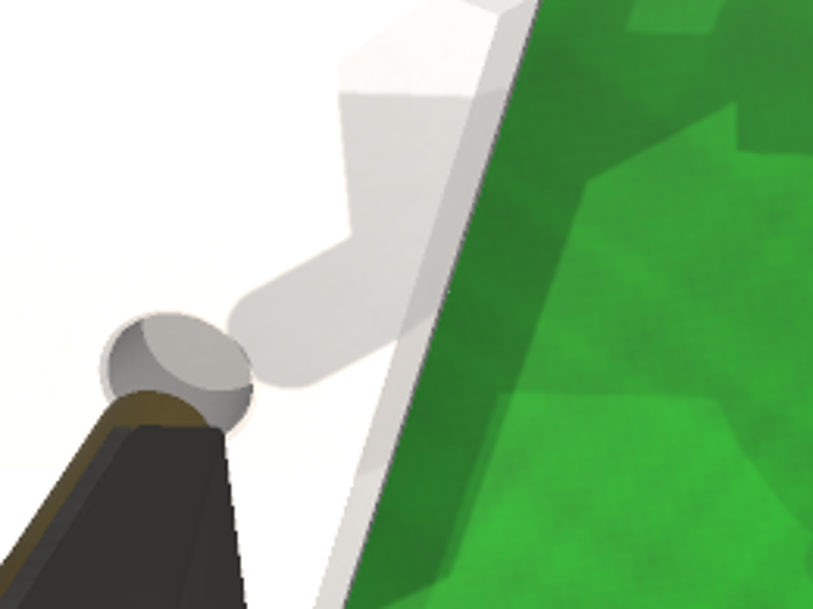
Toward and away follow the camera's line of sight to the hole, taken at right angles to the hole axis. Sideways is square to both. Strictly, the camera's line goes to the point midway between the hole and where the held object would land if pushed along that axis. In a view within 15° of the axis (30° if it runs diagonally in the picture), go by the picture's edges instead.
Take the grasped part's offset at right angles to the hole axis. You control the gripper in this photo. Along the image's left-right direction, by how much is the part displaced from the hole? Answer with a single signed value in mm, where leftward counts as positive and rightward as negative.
-1 mm
